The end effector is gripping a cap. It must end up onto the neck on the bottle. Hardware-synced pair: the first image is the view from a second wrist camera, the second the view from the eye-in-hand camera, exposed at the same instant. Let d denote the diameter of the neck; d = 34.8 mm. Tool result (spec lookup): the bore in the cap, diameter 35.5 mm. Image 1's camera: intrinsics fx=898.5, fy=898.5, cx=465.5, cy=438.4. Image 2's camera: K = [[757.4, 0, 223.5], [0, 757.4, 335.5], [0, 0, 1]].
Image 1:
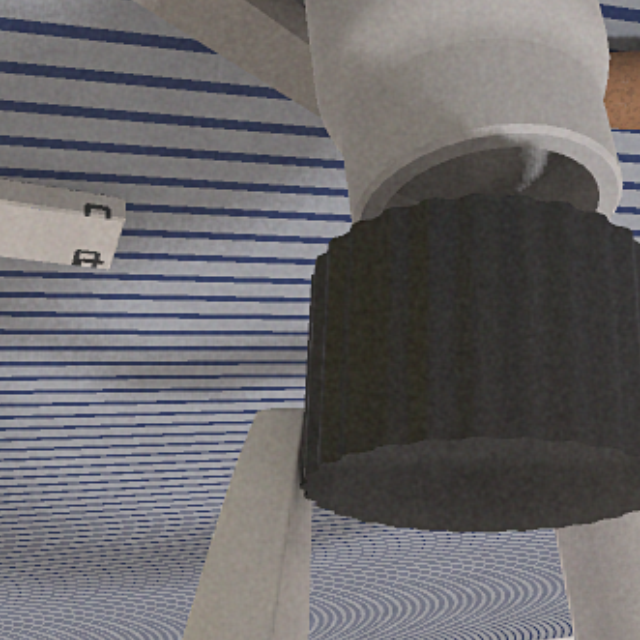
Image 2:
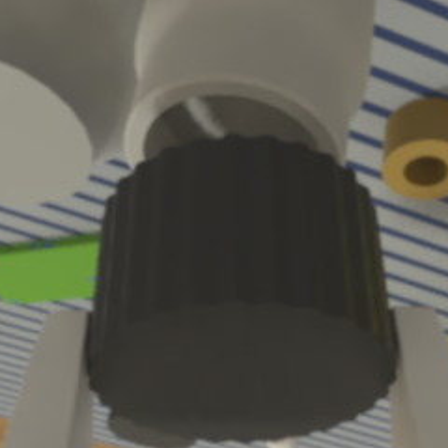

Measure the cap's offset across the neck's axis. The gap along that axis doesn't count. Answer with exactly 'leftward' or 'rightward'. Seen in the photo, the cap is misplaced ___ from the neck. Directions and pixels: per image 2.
rightward
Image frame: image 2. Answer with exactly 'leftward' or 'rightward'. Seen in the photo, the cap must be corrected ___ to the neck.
leftward
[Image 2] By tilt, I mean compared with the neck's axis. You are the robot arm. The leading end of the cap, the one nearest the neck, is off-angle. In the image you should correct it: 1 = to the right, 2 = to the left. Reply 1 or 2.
1
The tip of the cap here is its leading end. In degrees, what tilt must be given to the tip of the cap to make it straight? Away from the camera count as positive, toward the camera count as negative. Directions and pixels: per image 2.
-2°
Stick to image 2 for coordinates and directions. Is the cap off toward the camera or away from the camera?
away from the camera
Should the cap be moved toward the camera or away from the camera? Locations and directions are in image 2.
toward the camera
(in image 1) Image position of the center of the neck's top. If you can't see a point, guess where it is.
(489, 219)
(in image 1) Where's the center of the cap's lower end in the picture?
(483, 290)
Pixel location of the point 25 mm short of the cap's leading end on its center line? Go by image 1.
(486, 490)
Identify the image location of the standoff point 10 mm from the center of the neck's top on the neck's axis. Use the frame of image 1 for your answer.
(502, 288)
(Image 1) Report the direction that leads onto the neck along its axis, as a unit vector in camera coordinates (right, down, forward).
[-0.15, -0.93, 0.33]
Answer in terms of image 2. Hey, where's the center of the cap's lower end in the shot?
(239, 233)
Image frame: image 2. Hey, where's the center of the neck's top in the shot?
(233, 165)
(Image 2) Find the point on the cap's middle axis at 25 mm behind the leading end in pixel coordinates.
(241, 381)
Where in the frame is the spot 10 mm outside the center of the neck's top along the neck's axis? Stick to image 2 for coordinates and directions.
(223, 215)
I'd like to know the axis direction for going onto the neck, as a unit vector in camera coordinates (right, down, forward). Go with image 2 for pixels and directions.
[0.15, -0.86, 0.48]
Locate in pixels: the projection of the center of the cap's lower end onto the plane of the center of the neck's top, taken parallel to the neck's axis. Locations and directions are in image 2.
(249, 177)
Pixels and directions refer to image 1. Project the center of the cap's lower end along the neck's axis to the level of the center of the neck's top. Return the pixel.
(469, 211)
